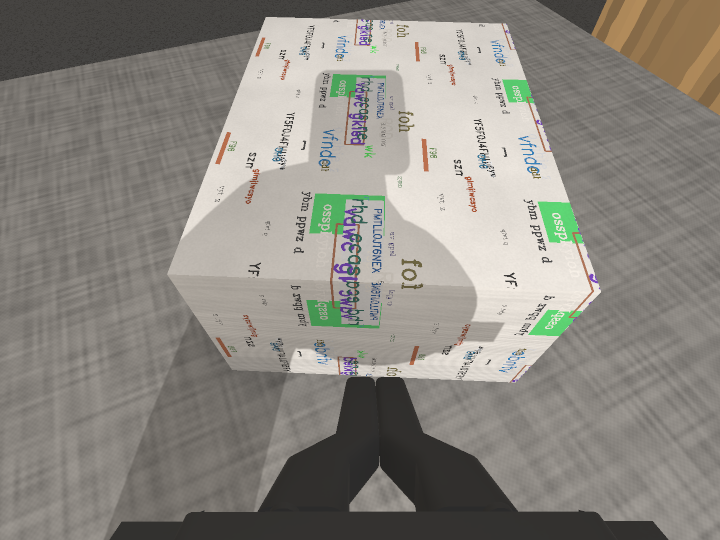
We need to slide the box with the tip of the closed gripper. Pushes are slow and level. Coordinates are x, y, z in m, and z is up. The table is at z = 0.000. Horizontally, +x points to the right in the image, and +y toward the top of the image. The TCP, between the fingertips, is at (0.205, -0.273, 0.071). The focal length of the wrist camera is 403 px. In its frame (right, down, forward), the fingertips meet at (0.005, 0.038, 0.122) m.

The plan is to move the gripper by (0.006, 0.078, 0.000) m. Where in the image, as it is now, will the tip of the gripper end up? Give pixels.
(386, 207)

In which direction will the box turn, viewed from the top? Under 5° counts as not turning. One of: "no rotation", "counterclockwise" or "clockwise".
no rotation

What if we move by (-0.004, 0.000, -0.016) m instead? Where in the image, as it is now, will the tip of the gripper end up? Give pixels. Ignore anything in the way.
(361, 409)

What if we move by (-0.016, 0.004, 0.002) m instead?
(324, 379)

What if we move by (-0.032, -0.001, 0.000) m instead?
(270, 396)
